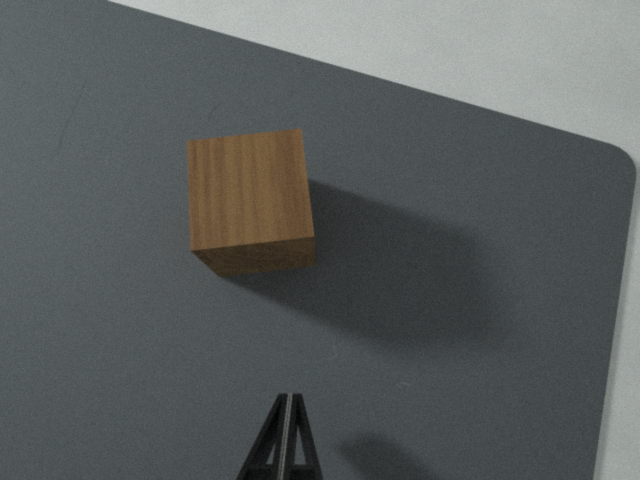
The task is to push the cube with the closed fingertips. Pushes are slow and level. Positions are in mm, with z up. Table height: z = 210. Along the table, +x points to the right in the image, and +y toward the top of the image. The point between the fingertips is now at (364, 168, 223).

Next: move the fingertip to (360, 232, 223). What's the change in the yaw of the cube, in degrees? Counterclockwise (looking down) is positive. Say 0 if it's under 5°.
21
